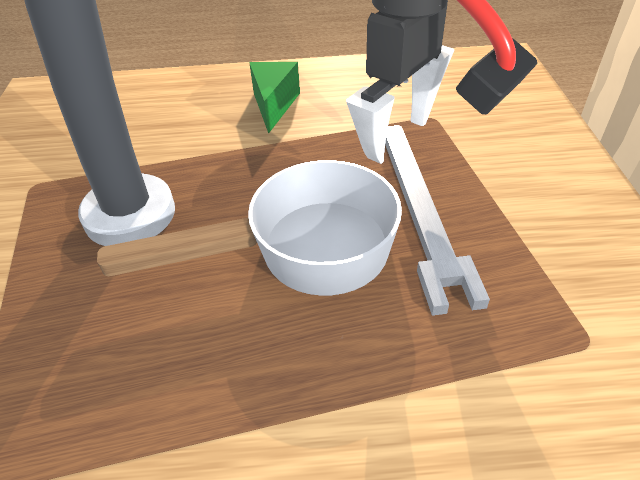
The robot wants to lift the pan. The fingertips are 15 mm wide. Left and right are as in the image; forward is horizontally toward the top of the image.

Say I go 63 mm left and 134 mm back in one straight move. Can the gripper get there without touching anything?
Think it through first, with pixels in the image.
Path of the gripper's tip: (397, 141) to (334, 245)
Height above the table: 61 mm to 61 mm
Nothing is in the way.
Answer: Yes
